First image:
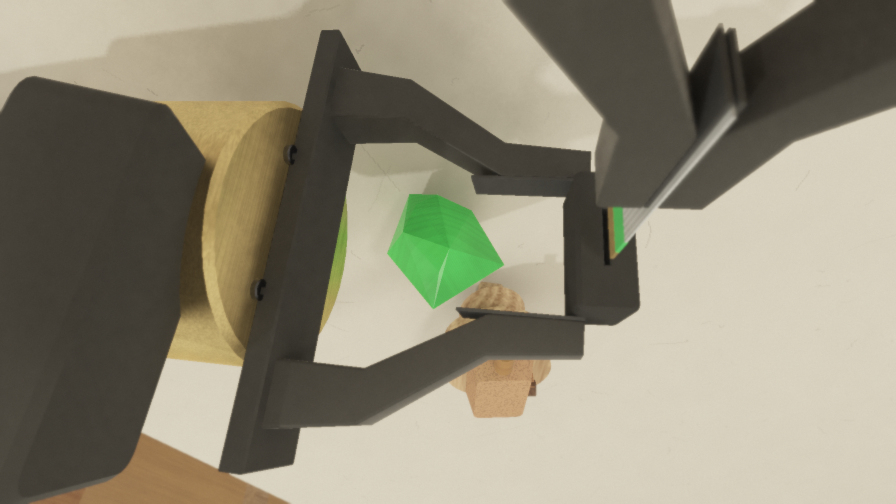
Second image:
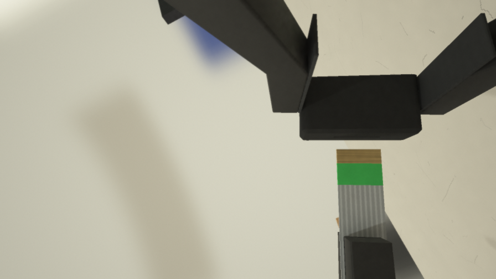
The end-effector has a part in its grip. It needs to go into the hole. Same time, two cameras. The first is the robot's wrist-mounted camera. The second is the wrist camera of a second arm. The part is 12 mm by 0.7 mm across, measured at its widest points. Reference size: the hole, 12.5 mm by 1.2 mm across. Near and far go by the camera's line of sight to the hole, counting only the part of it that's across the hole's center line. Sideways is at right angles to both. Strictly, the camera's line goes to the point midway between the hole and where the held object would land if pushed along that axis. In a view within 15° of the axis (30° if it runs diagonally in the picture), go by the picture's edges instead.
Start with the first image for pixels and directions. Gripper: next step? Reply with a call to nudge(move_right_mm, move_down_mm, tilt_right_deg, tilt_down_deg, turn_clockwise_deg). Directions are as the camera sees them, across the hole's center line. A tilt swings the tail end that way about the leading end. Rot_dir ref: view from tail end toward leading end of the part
nudge(0.0, 0.0, 0, 0, 0)
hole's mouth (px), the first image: [606, 235]
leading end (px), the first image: [610, 230]
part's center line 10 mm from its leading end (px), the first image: [624, 211]
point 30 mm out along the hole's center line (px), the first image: [653, 170]
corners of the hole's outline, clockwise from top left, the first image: [602, 208], [607, 208], [610, 264], [604, 264]
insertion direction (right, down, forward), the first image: [0.04, 0.31, 0.95]
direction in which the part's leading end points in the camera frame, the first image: [0.04, 0.31, 0.95]
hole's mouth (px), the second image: [357, 137]
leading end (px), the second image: [358, 149]
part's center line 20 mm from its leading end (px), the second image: [362, 222]
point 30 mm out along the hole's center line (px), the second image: [363, 247]
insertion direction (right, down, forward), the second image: [0.02, -0.98, 0.19]
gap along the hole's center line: 4 mm
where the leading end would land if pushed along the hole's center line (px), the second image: [357, 137]
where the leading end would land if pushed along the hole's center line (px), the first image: [606, 235]
